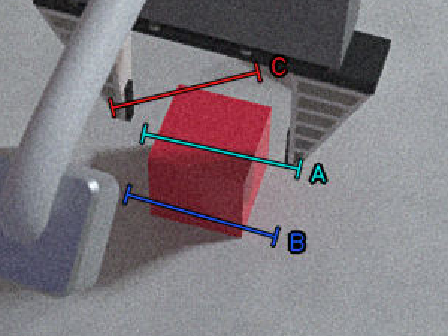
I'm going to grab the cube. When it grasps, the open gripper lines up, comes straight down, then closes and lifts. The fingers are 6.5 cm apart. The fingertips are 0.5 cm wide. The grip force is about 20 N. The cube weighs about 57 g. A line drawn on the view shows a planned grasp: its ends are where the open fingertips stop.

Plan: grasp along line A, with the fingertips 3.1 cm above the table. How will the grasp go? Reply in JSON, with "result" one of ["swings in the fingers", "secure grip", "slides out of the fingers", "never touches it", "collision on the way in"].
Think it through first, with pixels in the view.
Open fingertips: (143, 134) and (299, 168)
Way in: clear.
The fingers overlap it by 0.9 cm from their tips.
Width at the pads: 3.9 cm
Once gripped, the pads press on it head-on.
Weight: about 57 g
Center of mass: (210, 161), 0.2 cm horizontally from the middle of where it's gripped
The pads can hold that.
Answer: {"result": "secure grip"}
